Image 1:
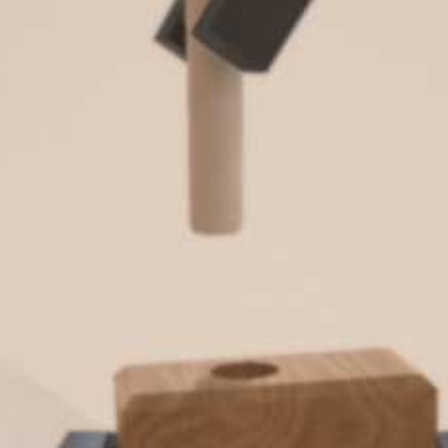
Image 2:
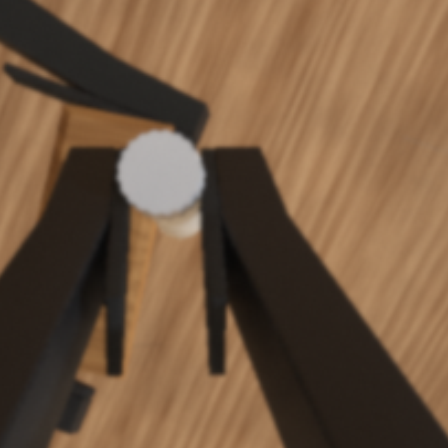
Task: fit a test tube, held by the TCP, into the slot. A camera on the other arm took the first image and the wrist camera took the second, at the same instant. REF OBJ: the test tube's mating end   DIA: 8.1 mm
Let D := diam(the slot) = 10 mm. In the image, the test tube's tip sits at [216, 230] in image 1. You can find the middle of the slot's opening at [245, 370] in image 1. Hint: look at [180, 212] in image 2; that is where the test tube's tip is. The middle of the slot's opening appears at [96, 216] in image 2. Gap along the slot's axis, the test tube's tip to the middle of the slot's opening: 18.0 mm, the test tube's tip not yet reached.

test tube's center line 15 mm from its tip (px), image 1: [215, 128]
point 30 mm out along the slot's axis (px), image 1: [238, 154]
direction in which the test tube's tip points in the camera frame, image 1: [-0.01, 0.96, 0.28]
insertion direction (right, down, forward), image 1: [0.02, 0.97, 0.22]
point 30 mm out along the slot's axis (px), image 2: [85, 193]
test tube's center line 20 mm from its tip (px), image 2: [172, 196]
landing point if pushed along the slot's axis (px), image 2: [179, 224]
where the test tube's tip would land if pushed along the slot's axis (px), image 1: [220, 348]
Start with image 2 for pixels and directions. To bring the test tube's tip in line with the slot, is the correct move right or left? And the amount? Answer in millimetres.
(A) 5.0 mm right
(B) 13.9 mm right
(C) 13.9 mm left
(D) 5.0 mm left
C
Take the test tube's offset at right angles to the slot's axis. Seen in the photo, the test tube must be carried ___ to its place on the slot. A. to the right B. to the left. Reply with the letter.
B
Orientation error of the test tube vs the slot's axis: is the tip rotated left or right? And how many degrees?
4° right
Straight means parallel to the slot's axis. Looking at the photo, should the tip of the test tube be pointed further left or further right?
It should be pointed further left.
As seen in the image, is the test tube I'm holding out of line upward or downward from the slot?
downward
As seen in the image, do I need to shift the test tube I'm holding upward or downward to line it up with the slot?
upward
